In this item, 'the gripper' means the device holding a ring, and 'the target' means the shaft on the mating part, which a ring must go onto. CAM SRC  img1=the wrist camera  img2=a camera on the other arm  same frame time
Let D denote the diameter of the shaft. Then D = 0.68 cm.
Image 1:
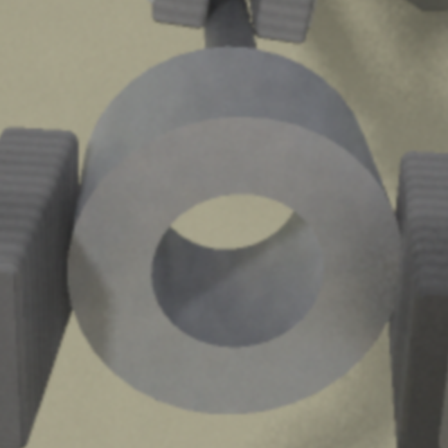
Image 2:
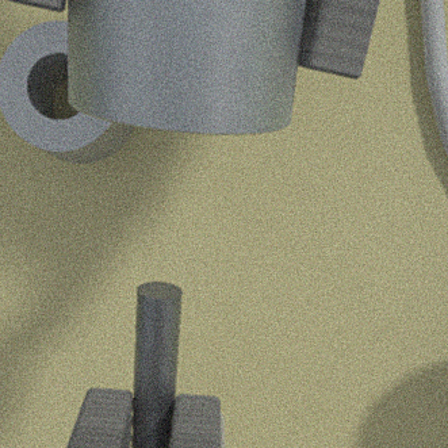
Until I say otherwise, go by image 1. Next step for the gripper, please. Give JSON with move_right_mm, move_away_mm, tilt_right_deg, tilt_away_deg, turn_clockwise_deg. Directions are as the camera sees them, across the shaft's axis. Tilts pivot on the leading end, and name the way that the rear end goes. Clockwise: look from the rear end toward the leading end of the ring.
{"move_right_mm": 2.4, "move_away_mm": -2.7, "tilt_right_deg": 0, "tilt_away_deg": 0, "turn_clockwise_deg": 0}
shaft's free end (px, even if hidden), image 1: (235, 77)
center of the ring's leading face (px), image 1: (228, 182)
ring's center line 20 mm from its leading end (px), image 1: (238, 271)
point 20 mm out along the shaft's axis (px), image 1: (245, 136)
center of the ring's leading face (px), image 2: (181, 111)
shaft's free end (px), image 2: (159, 290)
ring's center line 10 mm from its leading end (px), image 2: (186, 33)
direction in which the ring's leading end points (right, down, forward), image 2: [-0.10, 0.88, 0.46]
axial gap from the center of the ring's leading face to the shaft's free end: 26 mm
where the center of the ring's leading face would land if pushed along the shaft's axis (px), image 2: (171, 283)
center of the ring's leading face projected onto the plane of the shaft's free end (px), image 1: (218, 99)
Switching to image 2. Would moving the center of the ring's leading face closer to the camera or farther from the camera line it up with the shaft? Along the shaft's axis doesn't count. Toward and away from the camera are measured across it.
closer
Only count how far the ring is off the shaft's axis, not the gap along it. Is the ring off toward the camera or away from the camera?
away from the camera
